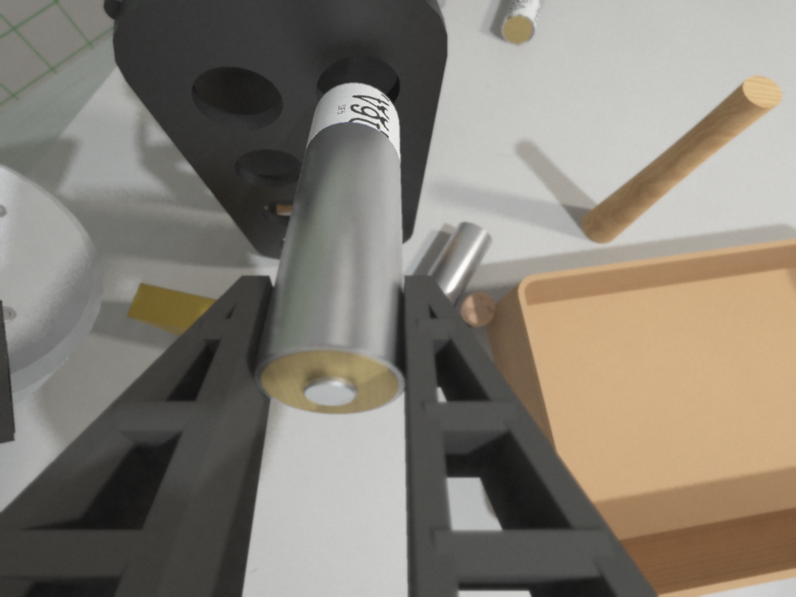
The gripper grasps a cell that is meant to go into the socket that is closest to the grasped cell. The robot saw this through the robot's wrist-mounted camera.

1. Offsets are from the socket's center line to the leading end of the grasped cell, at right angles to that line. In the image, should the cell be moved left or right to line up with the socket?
Right
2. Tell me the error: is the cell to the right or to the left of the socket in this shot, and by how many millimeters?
To the left, 1.6 millimeters
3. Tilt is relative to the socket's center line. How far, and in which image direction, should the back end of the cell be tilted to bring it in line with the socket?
6.4° to the right
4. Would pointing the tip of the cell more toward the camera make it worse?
No
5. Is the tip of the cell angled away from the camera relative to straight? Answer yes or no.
yes
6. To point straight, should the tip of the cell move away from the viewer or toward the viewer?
toward
